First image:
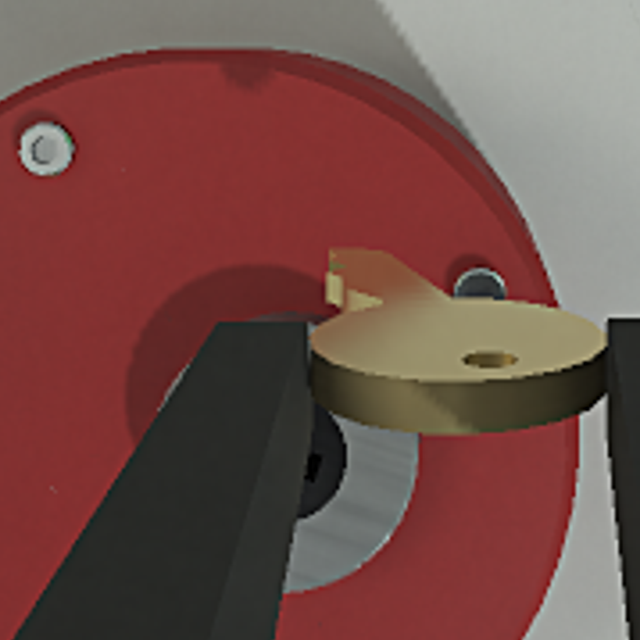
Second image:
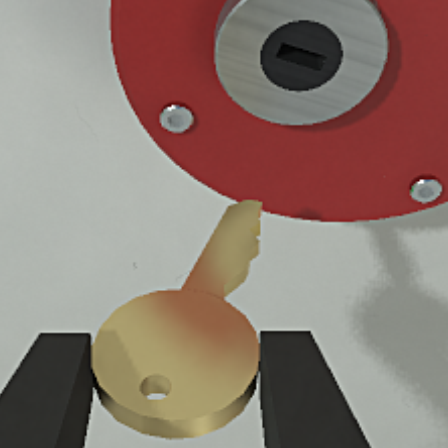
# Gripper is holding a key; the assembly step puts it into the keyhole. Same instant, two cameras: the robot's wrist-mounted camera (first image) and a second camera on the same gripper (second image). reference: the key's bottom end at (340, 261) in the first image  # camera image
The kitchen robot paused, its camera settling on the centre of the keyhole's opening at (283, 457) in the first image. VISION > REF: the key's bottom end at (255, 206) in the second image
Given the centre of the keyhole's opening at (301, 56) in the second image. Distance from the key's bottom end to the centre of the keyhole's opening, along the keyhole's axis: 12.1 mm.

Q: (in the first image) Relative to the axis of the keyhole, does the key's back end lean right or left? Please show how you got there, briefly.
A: Tip at (340, 261)
30 mm back along its center line: (435, 340)
If it were straight, that would be at (306, 320)
The difference has a component of 127.8 px right
At about 12.64 px/mm, that's 127.8 / 12.64 = 10.1 mm
Its back end leans asin(10.1 / 30) = 20° that way, so its tip points left
So: right

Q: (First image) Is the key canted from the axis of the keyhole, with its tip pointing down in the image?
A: no

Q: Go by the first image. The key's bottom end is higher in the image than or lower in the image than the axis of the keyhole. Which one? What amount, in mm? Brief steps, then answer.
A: Tip at (340, 261), keyhole at (283, 457)
Gap along the axis ≈ 12.1 mm
Pushed straight in, it lands at (350, 244)
Its miss has a component of 212.5 px up in the image
Scale that way ≈ 9.35 px/mm
Offset = 212.5 / 9.35 = 22.7 mm
So: higher, 22.7 mm

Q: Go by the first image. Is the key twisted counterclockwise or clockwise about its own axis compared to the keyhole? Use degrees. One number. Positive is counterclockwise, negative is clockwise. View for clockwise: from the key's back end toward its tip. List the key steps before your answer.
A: Across its tip, its midline runs from (340, 274) to (340, 248)
Matched to the keyhole, that would run from (336, 274) to (345, 248)
So it's rolled about 19° counterclockwise
So: 19

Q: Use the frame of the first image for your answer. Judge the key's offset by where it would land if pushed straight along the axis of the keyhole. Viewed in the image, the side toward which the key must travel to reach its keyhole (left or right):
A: Left

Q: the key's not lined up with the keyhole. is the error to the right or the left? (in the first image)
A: to the right
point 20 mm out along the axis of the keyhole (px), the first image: (255, 520)
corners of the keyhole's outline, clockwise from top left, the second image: (282, 42), (327, 56), (319, 71), (275, 57)
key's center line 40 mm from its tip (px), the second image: (163, 382)
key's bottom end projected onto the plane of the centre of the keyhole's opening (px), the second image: (252, 162)

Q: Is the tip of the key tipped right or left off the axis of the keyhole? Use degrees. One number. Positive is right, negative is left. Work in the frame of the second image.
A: 19

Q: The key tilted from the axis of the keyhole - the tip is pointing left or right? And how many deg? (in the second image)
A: right, 19°
